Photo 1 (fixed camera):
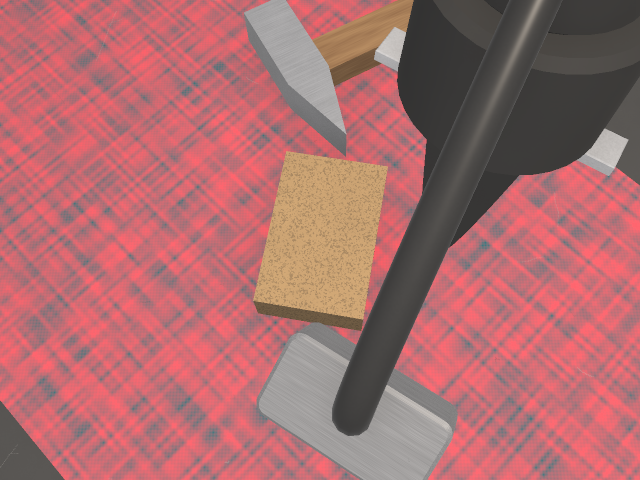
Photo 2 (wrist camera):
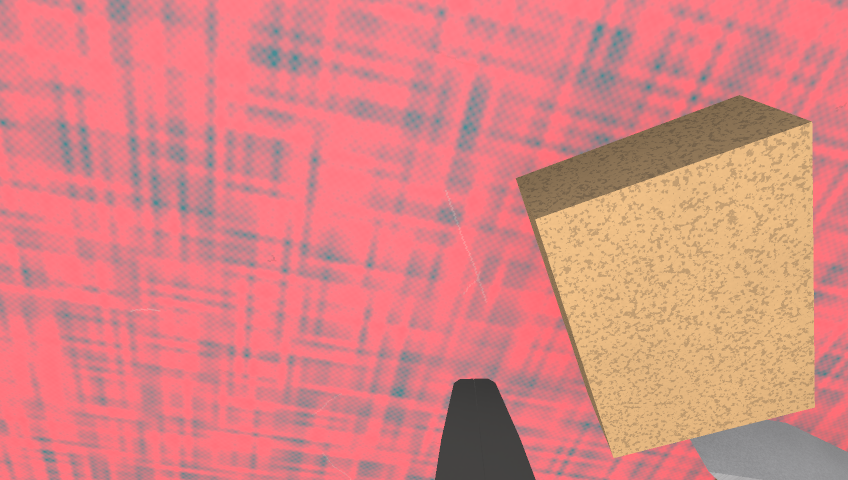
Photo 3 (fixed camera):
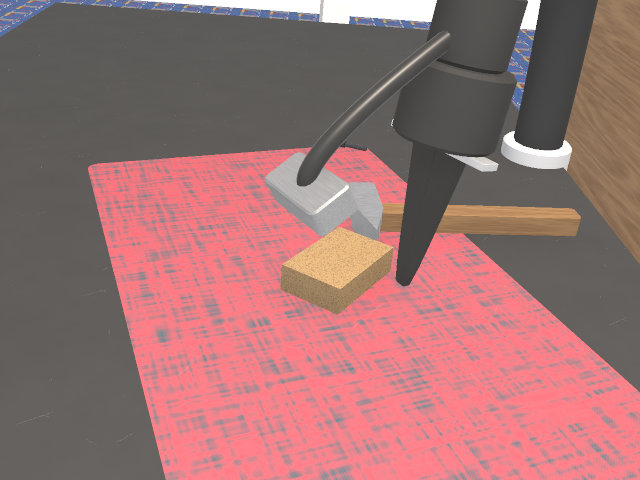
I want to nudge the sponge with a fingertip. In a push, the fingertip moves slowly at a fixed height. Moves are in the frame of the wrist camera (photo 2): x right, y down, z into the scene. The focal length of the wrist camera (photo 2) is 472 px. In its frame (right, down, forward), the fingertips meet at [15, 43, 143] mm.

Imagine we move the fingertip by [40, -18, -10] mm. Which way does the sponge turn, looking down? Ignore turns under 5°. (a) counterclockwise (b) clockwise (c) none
c

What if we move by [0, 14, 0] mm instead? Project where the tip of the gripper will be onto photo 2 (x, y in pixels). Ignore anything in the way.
[473, 430]
